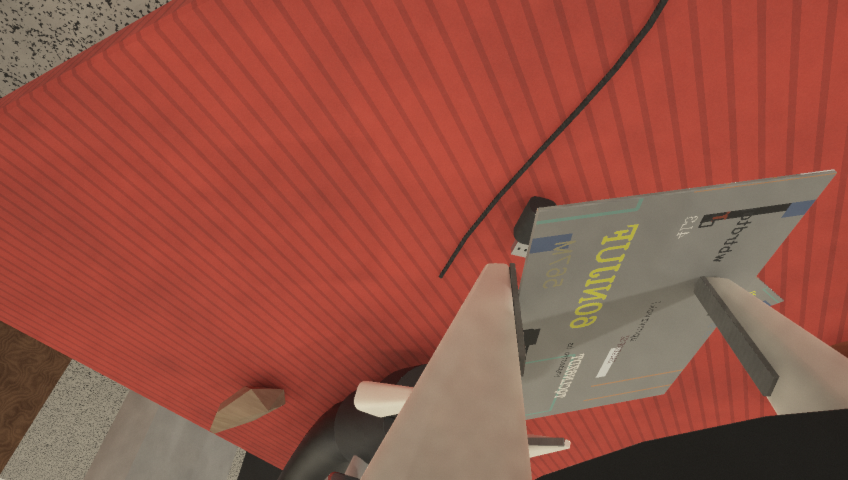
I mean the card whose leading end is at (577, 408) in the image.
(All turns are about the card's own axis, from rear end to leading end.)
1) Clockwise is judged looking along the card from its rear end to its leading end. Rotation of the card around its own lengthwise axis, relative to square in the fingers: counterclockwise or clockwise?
counterclockwise

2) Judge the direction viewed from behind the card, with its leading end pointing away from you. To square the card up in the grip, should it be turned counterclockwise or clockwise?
clockwise
